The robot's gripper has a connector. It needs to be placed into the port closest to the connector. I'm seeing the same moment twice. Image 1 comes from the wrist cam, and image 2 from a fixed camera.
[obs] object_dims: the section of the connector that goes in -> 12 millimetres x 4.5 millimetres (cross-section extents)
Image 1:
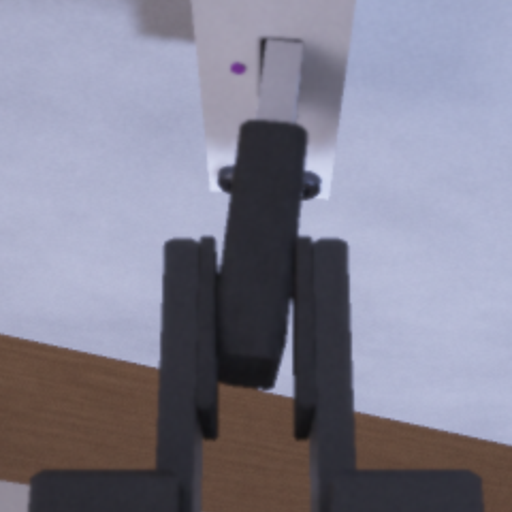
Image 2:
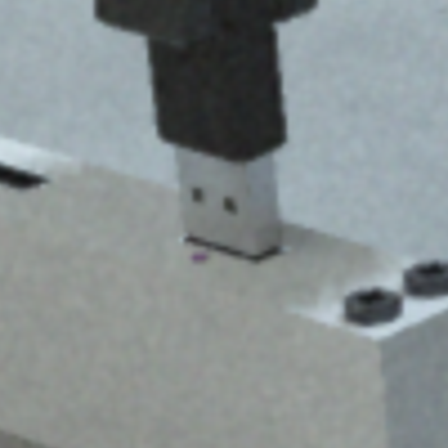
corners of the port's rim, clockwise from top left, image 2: (180, 240), (211, 226), (286, 249), (256, 263)
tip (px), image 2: (233, 240)
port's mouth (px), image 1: (279, 69)
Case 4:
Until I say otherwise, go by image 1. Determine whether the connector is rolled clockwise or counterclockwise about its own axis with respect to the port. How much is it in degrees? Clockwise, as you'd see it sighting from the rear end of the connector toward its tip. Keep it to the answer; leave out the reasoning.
clockwise, 0.3°
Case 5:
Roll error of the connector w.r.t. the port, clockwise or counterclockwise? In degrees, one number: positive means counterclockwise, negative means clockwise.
-0.3
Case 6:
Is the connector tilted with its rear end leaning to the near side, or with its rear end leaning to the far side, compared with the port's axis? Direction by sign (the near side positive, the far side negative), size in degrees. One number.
-0.4
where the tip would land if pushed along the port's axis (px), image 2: (233, 242)
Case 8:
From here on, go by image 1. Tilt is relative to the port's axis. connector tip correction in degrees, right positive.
-1.6
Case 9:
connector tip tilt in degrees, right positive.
1.6
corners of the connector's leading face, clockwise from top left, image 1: (266, 37), (303, 41), (299, 97), (265, 94)
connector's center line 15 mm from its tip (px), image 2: (220, 117)
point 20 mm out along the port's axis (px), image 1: (266, 211)
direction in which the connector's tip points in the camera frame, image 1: [0.11, -0.93, 0.34]
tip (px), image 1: (283, 68)
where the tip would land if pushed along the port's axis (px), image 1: (284, 67)
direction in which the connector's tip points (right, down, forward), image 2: [0.09, 0.91, 0.42]
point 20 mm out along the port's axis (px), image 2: (218, 78)
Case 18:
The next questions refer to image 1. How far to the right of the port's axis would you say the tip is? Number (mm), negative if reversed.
0.6
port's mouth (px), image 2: (233, 244)
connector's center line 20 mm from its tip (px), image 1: (266, 211)
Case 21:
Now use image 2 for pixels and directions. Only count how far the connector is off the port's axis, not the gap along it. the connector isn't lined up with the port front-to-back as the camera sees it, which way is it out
back, away from the camera
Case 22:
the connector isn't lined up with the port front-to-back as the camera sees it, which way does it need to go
forward, toward the camera
